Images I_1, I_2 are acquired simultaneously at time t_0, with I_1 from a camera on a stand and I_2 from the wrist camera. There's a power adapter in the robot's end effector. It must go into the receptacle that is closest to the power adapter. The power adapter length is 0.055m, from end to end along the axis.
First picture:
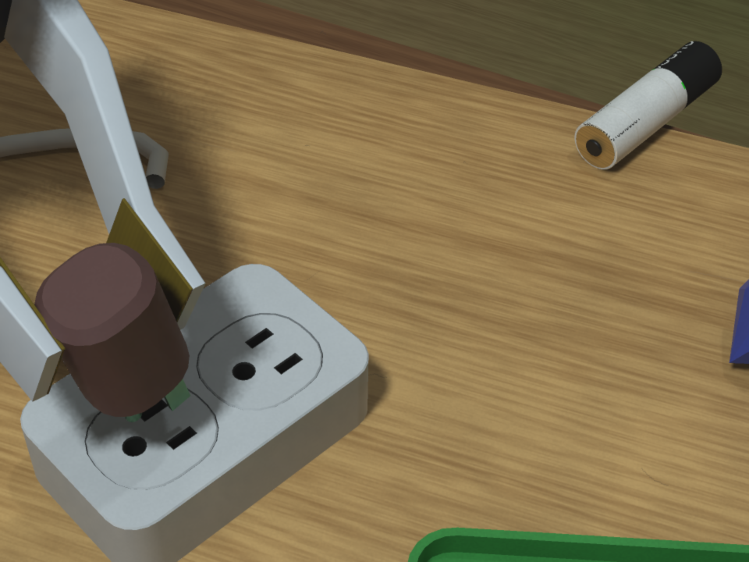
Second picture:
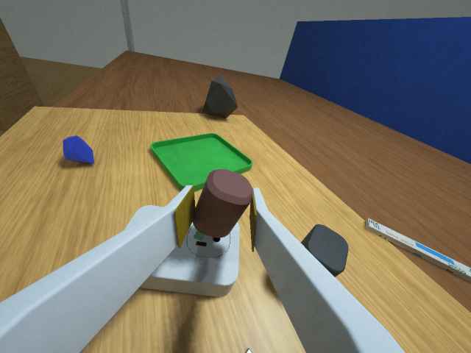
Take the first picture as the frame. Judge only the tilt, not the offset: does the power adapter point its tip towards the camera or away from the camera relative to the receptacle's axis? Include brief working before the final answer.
If it were straight, the power adapter would be seen about 38° from end-on
It's seen about 33° from end-on
Its back end leans 38 - 33 = 5° towards the camera, so its tip points away from the camera
Answer: away

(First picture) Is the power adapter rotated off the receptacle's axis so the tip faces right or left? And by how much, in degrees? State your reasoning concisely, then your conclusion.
Tip at x=150, y=400
50 mm back along its center line: x=97, y=297
If it were straight, that would be at x=129, y=273
The difference has a component of 35.0 px left
At about 4.27 px/mm, that's 35.0 / 4.27 = 8.2 mm
Its back end leans asin(8.2 / 50) = 9° that way, so its tip points right
Answer: right, 9 deg

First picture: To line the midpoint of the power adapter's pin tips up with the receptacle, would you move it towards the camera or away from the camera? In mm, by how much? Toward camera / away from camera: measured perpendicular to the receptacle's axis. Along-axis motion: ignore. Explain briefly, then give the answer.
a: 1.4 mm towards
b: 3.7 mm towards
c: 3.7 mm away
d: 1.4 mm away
The first picture: tip at x=150, y=400, receptacle at x=152, y=434
The second picture: tip at x=206, y=232, receptacle at x=209, y=237
Let g be the gap along the axis, d the offset away from the first picture's camera, and s the offset to the right in the first picture
s ≈ 1.2 mm
In the first picture it looks 8.8 mm out along the axis: 0.6 g + 0.8 d = 8.8
In the second picture it looks 2.7 mm out along the axis: 0.51 g - 0.75 d + 0.43 s = 2.7
Solving: g = 9.7 mm, d = 3.7 mm
Answer: b

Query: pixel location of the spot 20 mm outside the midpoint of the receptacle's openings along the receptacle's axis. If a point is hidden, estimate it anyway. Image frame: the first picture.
x=144, y=388

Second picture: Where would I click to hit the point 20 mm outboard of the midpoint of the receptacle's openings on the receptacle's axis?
x=211, y=222

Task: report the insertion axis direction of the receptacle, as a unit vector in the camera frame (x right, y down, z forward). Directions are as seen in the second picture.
[-0.19, 0.77, 0.61]

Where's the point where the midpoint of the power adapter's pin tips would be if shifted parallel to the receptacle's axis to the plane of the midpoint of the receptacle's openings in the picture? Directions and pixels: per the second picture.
x=205, y=239

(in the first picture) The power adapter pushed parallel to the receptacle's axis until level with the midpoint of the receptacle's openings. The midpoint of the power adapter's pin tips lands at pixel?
x=154, y=422
